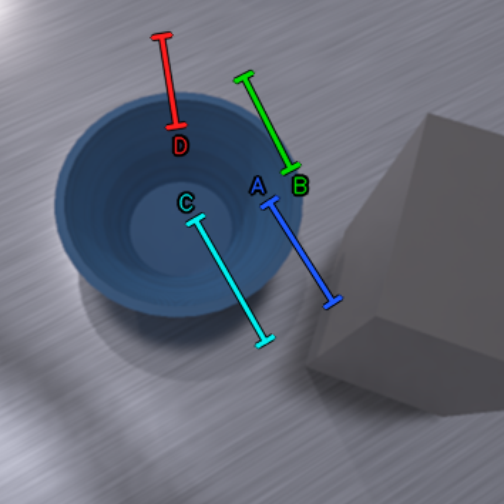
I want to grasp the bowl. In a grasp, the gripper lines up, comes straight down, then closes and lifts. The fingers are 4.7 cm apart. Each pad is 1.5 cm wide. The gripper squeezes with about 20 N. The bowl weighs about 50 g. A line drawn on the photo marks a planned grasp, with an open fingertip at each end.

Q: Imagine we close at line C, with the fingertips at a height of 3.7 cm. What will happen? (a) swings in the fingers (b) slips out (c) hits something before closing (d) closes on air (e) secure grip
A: d
